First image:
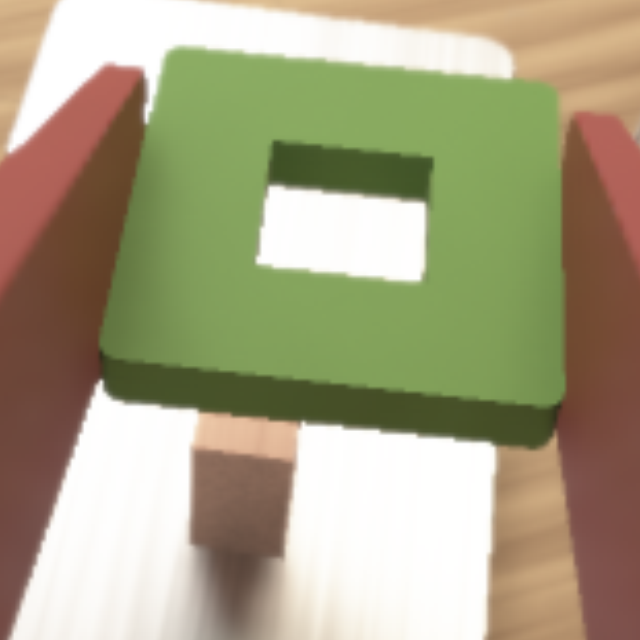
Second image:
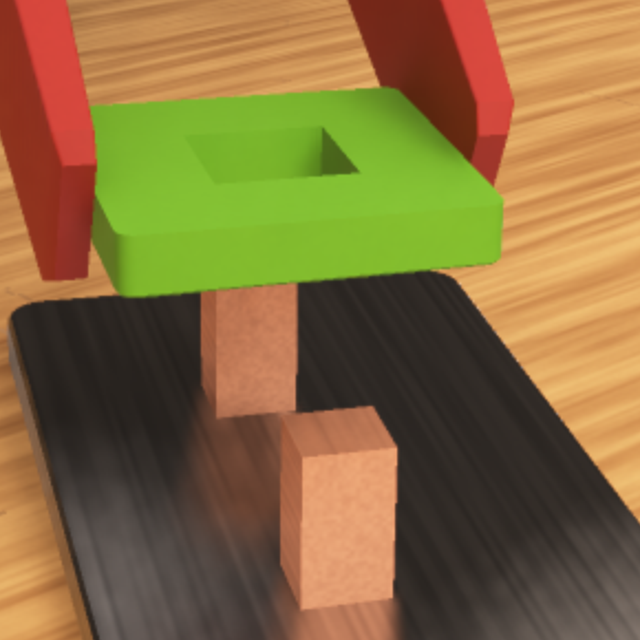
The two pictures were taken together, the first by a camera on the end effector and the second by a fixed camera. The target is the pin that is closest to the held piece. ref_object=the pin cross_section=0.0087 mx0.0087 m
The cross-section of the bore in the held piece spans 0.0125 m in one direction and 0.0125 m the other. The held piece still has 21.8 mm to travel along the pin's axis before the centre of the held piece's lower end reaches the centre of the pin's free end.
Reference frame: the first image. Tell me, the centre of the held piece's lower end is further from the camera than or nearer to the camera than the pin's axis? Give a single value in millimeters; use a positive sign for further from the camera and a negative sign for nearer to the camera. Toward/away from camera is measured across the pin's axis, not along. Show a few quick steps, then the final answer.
The first image: bottom at (341, 255), pin at (248, 411)
The second image: bottom at (270, 212), pin at (338, 431)
Let g be the gap along the axis, d the offset away from the first image's camera, and s the offset to the right in the first image
s ≈ 6.4 mm
In the first image it looks 12.1 mm out along the axis: 0.58 g + 0.82 d - 0.03 s = 12.1
In the second image it looks 18.8 mm out along the axis: 0.89 g - 0.43 d - 0.14 s = 18.8
Solving: g = 21.9 mm, d = -0.5 mm
Final answer: -0.5
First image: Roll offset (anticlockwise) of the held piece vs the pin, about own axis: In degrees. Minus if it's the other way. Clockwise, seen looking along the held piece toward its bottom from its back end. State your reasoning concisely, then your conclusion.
Across its bottom, its midline runs from (134, 233) to (550, 278)
Matched to the pin, that would run from (135, 228) to (550, 282)
So it's rolled about 2° anticlockwise
Final answer: 2
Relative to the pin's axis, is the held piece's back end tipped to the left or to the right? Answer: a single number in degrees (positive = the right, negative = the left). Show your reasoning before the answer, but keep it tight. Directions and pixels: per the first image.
Bottom at (341, 255)
10 mm back along its center line: (351, 165)
If it were straight, that would be at (351, 165)
The difference has a component of 0.0 px to the left
At about 13.81 px/mm, that's 0.0 / 13.81 = 0.0 mm
Its back end leans asin(0.0 / 10) = 0° that way
Final answer: 0
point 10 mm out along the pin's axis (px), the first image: (253, 339)
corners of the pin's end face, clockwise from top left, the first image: (206, 363), (305, 377), (292, 460), (190, 446)
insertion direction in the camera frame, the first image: [-0.05, 0.71, 0.70]
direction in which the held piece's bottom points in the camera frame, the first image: [-0.05, 0.71, 0.70]
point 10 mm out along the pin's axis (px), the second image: (340, 331)
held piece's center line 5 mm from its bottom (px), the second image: (270, 158)
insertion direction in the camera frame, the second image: [-0.05, 0.93, 0.37]
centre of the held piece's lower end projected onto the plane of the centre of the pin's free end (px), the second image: (269, 438)
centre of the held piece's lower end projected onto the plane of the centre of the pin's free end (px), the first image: (323, 421)
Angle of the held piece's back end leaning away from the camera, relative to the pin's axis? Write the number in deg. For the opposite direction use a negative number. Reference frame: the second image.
0
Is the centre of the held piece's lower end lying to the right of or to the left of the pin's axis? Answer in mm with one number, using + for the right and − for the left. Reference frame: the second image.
-6.2
